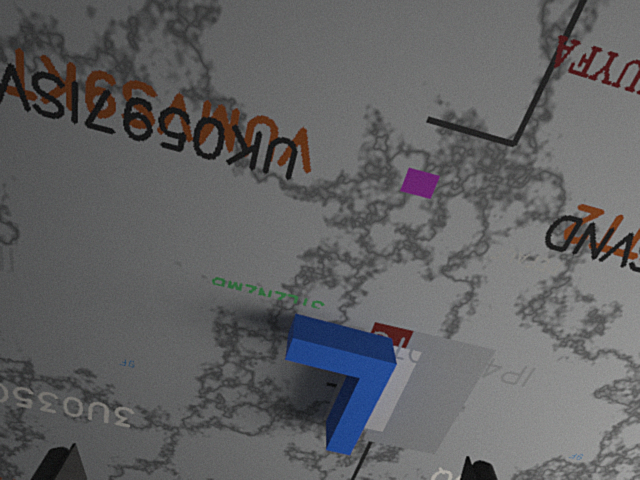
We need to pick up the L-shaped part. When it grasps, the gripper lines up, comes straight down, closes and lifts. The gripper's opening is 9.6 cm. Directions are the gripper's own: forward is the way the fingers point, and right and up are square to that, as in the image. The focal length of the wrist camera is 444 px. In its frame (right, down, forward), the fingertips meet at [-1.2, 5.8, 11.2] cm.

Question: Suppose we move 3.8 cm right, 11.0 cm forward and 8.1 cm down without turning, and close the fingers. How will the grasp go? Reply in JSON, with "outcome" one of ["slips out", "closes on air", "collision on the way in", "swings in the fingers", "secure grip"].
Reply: {"outcome": "secure grip"}

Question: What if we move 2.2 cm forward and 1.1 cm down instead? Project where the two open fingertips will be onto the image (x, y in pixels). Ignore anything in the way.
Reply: [125, 419] and [435, 430]

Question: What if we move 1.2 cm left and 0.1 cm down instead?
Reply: [36, 461] and [414, 473]

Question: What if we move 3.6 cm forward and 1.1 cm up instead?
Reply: [130, 334] and [436, 344]

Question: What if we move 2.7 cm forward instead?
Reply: [124, 382] and [437, 393]

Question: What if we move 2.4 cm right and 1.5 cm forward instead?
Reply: [192, 415] and [530, 426]
